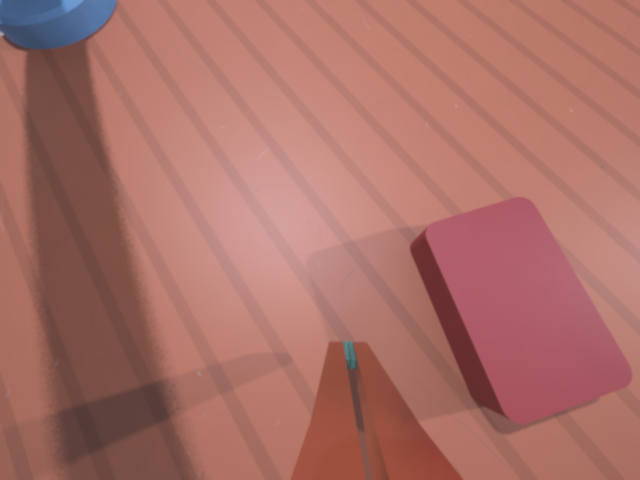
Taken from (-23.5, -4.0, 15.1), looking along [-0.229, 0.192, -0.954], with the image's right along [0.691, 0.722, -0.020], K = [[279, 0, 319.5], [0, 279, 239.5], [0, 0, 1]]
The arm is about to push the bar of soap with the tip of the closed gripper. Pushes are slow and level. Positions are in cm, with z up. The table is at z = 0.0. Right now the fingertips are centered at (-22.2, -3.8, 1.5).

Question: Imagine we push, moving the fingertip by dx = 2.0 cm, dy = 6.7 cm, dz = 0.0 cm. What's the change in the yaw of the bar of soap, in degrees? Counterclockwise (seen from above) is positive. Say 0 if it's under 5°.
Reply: -20

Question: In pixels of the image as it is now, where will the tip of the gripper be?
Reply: (473, 275)

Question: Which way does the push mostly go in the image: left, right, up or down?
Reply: right

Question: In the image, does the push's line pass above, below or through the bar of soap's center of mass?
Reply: Above it

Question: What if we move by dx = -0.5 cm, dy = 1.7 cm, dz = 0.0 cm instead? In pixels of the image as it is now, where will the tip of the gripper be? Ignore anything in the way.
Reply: (365, 310)

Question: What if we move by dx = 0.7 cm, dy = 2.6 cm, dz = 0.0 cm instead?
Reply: (397, 315)
